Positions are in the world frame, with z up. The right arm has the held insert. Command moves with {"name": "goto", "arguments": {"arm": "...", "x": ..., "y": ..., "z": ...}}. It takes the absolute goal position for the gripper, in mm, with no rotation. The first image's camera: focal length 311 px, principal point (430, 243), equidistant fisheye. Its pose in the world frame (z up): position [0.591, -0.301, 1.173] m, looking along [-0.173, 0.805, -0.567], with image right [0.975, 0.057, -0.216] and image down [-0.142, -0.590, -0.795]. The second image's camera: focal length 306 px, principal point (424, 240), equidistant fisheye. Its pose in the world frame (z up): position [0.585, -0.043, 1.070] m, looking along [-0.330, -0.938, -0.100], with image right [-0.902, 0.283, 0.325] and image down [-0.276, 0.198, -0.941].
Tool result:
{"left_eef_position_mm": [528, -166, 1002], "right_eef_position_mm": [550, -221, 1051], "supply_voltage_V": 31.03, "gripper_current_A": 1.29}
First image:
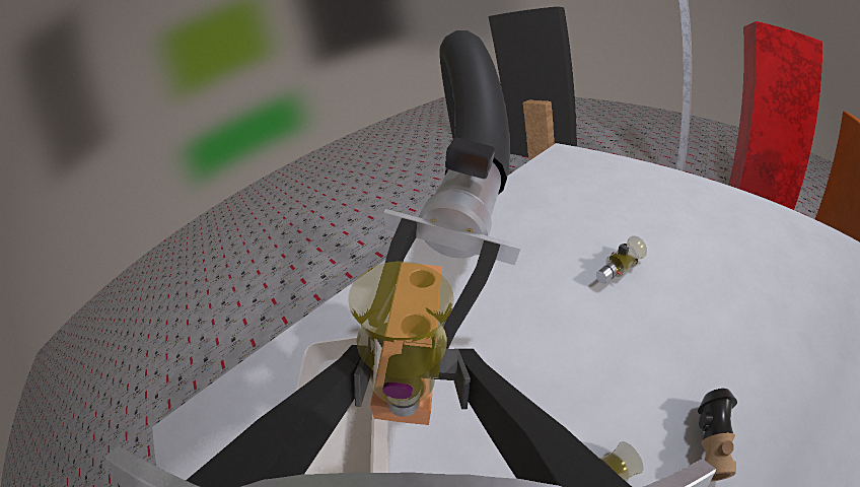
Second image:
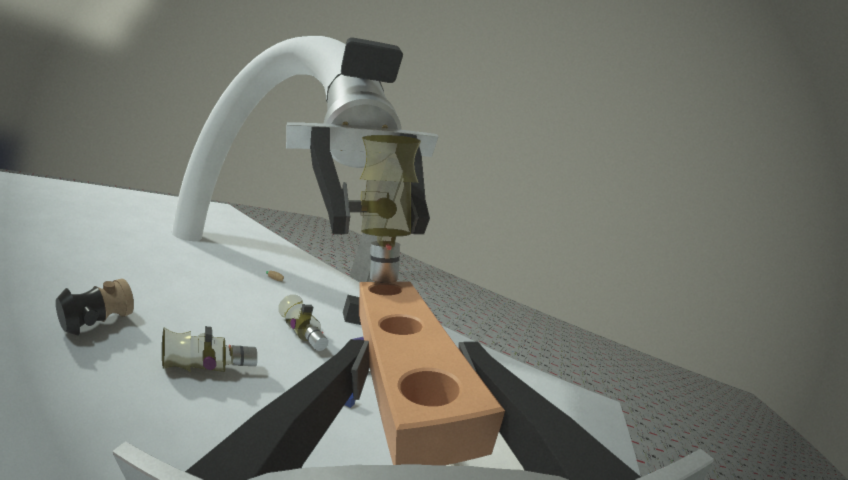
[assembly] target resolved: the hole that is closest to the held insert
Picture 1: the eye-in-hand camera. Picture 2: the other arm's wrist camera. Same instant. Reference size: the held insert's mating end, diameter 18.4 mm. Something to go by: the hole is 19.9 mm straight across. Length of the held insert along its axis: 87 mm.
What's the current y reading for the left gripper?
-166 mm
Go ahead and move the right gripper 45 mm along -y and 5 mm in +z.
{"name": "goto", "arguments": {"arm": "right", "x": 550, "y": -266, "z": 1056}}
